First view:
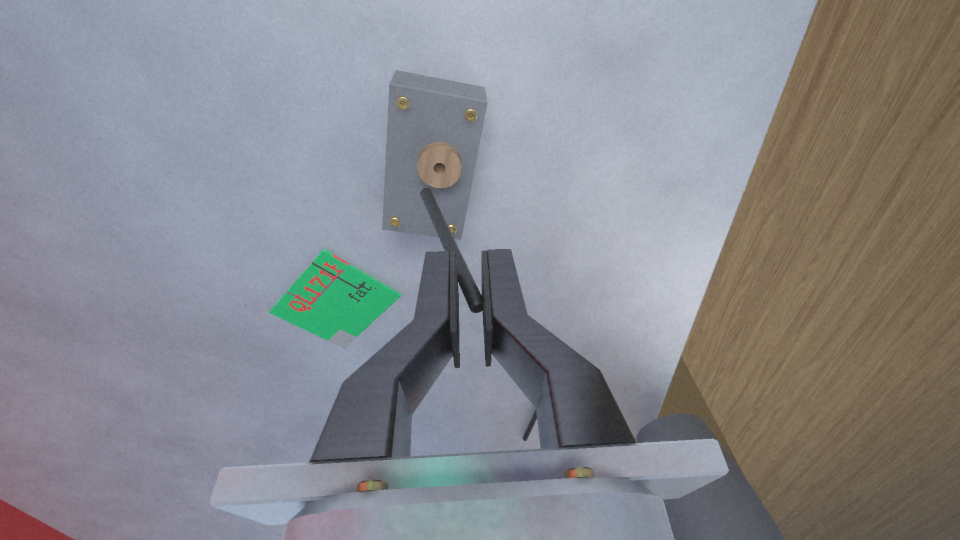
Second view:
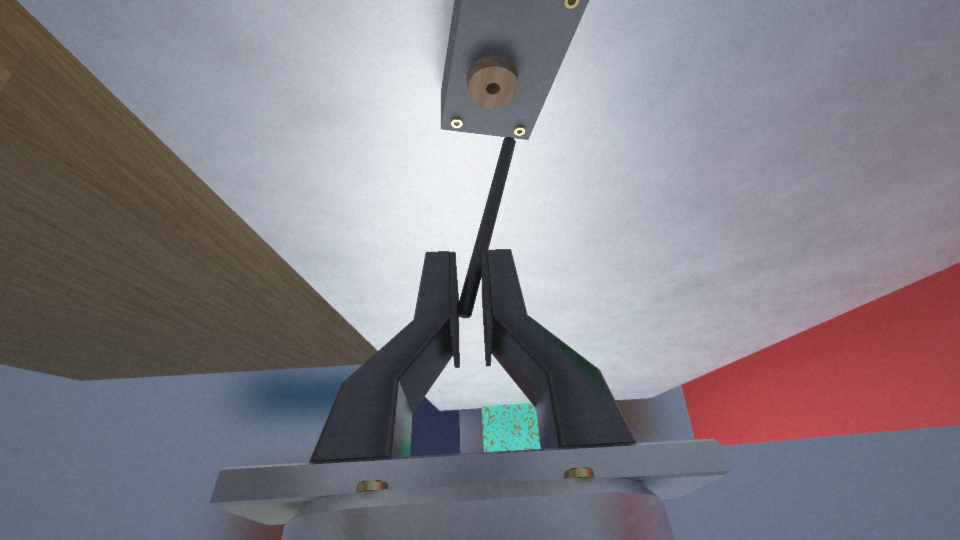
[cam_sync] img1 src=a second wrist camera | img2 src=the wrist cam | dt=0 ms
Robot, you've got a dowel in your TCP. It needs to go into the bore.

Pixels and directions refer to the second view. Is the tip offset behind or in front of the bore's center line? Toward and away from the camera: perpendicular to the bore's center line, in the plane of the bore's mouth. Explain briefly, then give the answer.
The second view: tip at [509, 140], bore at [493, 88]
The first view: tip at [425, 192], bore at [439, 168]
Let g be the gap along the axis, d the offset away from the second view's camera, and s the offset to the right in the second view
s ≈ 4.0 mm
In the second view it looks 15.5 mm out along the axis: 0.66 g + 0.75 d - 0.01 s = 15.5
In the first view it looks 8.8 mm out along the axis: 0.44 g - 0.87 d + 0.23 s = 8.8
Solving: g = 21.5 mm, d = 1.8 mm
Answer: behind
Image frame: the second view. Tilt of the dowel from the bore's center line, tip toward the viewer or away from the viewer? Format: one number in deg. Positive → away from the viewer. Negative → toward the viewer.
3
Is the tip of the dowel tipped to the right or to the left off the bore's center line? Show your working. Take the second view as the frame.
Tip at [509, 140]
50 mm back along its center line: [473, 278]
If it were straight, that would be at [523, 283]
The difference has a component of 49.8 px to the left
At about 3.73 px/mm, that's 49.8 / 3.73 = 13.4 mm
Its rear end leans asin(13.4 / 50) = 16° that way, so its tip points to the right
Answer: right
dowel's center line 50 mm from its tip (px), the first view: [465, 280]
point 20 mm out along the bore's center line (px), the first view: [437, 193]
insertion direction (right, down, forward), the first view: [-0.06, -0.63, 0.78]
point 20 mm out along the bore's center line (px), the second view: [496, 133]
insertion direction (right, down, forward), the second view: [-0.05, -0.90, 0.43]
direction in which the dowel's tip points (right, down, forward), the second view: [0.22, -0.87, 0.44]
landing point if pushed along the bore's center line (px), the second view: [505, 91]
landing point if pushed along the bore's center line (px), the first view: [428, 165]
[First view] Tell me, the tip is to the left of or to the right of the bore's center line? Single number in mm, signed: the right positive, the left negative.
-4.3
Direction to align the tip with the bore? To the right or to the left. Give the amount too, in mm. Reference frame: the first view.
right, 4.3 mm
